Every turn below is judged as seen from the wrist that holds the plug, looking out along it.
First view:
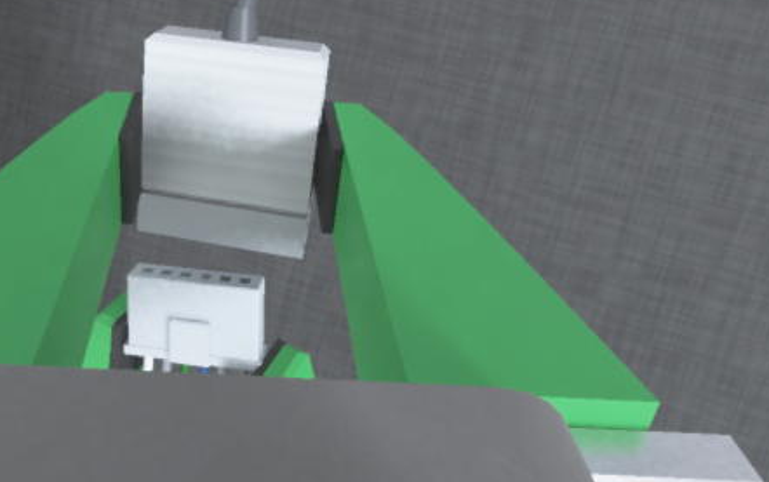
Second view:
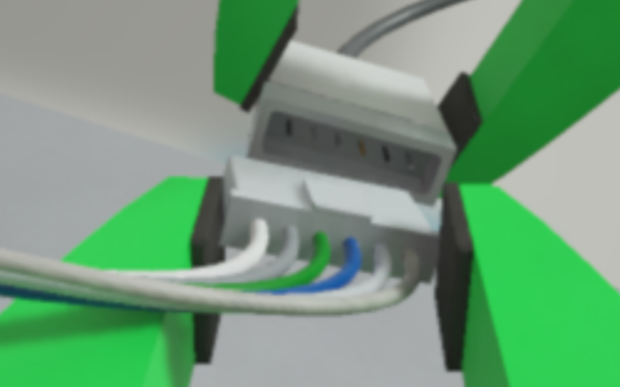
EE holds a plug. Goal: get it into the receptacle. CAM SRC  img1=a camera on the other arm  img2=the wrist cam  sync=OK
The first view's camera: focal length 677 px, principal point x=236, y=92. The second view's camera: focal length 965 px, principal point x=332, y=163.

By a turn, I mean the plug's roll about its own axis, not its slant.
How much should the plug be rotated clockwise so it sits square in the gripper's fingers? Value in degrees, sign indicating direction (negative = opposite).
-14

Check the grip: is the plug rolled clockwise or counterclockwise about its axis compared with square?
clockwise
